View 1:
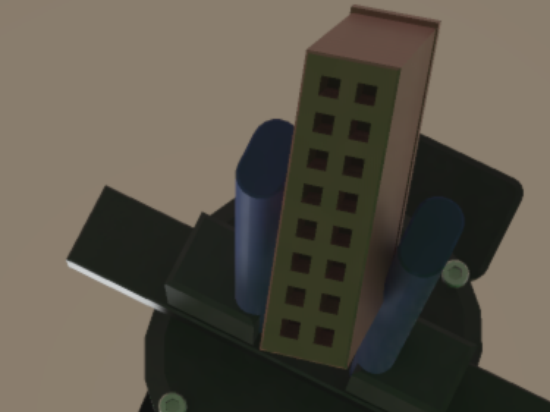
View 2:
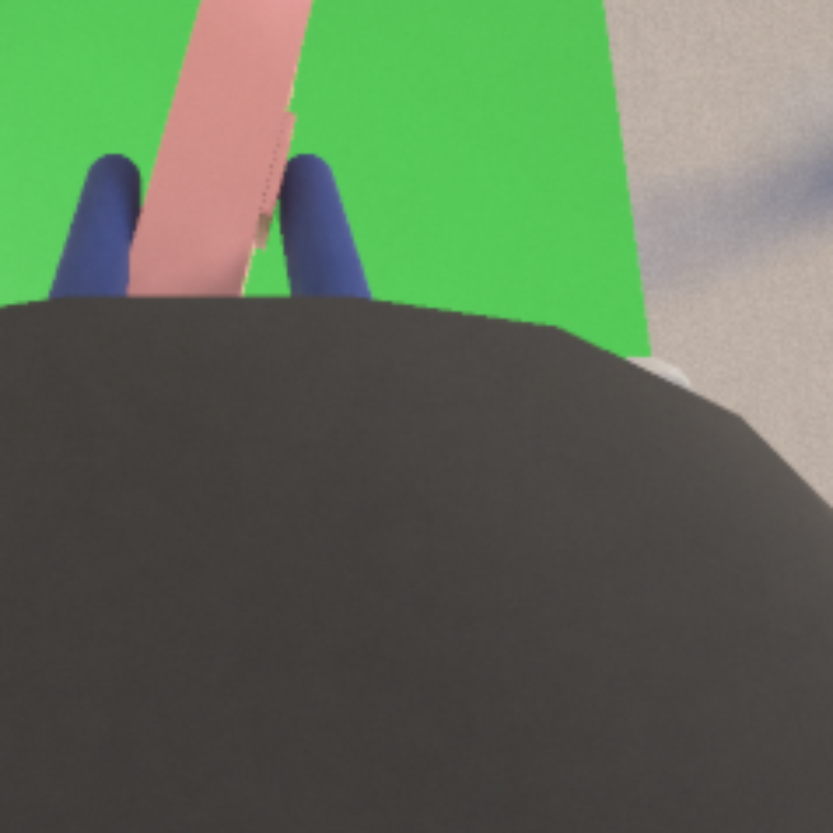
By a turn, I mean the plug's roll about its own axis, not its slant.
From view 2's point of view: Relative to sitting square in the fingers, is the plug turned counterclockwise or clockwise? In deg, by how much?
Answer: 14.3° clockwise

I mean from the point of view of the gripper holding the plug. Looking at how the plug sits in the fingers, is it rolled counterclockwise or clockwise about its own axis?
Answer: Clockwise

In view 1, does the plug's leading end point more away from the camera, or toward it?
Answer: Toward
